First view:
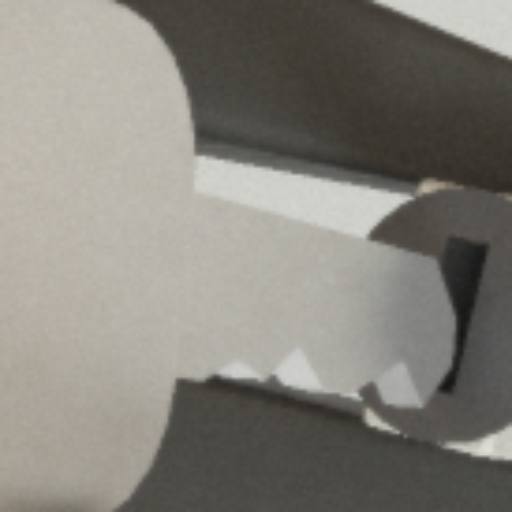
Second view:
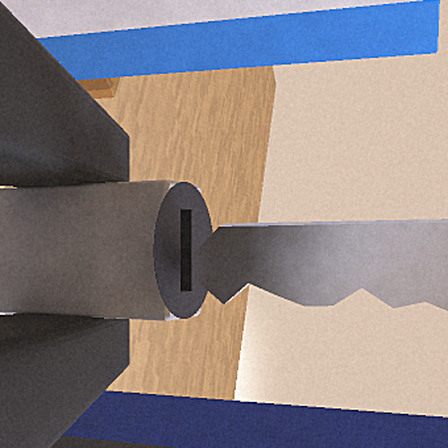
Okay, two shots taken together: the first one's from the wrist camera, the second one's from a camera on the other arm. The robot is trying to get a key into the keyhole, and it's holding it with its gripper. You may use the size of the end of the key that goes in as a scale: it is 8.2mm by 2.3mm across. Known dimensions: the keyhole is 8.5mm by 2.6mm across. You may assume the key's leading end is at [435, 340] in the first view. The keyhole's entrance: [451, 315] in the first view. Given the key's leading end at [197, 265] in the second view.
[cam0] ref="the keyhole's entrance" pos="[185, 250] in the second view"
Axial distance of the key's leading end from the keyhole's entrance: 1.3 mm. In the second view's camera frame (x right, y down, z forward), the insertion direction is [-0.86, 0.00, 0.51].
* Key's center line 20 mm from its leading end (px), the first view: [244, 299]
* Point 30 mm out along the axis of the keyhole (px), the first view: [130, 240]
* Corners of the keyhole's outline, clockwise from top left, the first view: [448, 235], [490, 243], [453, 395], [412, 385]
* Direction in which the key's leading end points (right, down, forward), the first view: [0.54, 0.12, 0.83]
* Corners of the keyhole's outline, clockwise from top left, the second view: [180, 208], [191, 209], [191, 290], [180, 292]
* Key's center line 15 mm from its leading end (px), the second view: [346, 266]
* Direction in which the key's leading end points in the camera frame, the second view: [-0.88, 0.00, 0.48]
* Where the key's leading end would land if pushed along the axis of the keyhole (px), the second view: [186, 264]
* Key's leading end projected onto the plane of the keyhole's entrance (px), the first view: [446, 342]
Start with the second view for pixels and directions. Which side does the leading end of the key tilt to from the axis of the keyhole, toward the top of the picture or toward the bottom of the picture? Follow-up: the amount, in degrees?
0.1° down
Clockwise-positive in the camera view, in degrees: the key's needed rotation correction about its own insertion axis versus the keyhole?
9.6°
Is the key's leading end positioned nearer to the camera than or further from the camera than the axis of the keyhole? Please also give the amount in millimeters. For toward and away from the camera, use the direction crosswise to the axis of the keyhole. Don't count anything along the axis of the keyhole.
0 mm
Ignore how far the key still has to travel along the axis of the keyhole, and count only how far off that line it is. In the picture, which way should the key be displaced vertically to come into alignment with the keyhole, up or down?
Up
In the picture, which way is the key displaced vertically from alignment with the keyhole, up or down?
Down
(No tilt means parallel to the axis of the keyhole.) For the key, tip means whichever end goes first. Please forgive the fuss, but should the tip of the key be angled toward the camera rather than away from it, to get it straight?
No
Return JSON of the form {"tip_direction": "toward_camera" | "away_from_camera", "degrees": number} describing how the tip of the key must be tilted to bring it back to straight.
{"tip_direction": "away_from_camera", "degrees": 1.8}
